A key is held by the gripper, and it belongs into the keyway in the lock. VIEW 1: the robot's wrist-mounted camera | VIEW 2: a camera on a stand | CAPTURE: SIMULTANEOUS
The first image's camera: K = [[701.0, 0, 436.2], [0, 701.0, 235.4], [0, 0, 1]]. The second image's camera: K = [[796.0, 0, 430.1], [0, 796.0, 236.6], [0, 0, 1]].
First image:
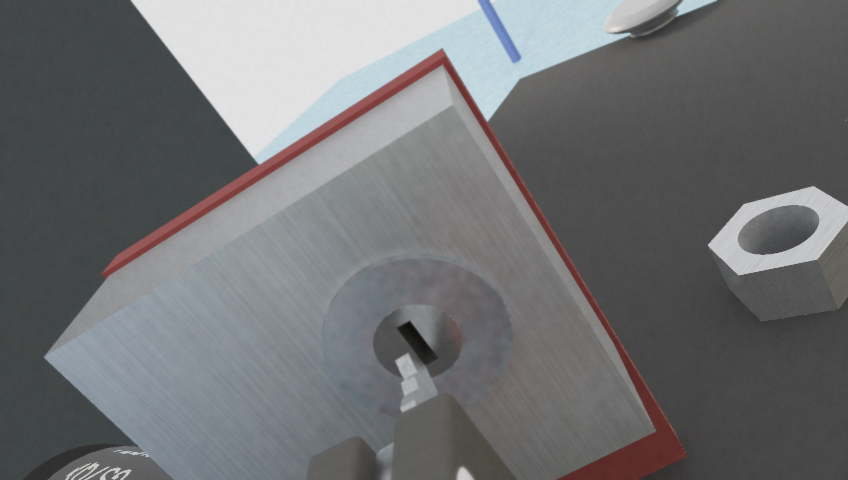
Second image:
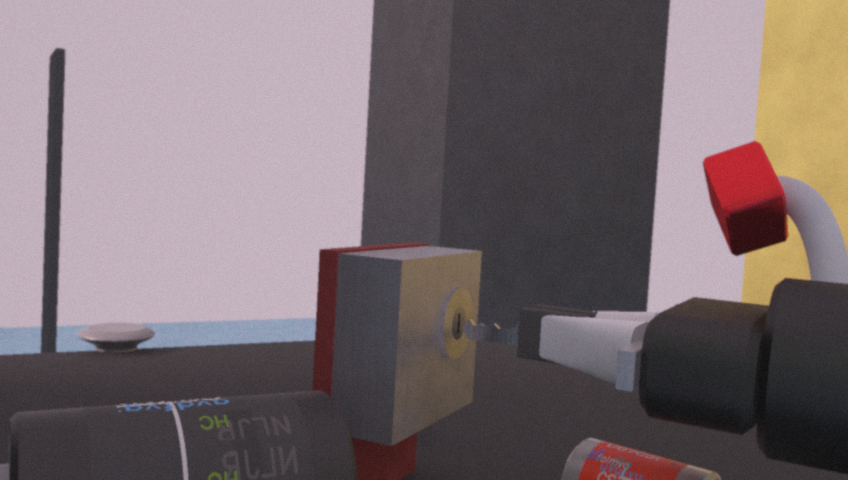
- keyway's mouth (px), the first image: (417, 343)
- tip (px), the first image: (415, 364)
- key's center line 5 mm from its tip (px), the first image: (416, 383)
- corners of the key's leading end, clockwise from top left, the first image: (404, 362), (417, 355), (425, 366), (413, 373)
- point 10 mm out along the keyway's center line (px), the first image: (419, 380)
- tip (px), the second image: (463, 328)
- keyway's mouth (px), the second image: (458, 323)
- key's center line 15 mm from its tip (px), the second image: (496, 332)
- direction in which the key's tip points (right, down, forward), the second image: [-0.92, -0.07, 0.39]
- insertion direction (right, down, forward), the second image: [-0.90, -0.08, 0.44]
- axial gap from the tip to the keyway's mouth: 3.0 mm
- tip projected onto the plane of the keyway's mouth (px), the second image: (457, 327)
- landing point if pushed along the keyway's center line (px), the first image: (414, 354)

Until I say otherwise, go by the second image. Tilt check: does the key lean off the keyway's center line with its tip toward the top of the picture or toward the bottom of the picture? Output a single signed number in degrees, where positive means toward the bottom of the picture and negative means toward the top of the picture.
0.7

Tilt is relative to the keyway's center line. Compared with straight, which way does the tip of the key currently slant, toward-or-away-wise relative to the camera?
Toward the camera

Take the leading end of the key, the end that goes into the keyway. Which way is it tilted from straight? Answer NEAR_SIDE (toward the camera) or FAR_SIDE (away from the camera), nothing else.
NEAR_SIDE

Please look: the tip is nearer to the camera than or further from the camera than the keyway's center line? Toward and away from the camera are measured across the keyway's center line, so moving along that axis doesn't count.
nearer

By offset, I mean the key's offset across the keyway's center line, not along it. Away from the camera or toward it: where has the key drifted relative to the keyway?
Toward it
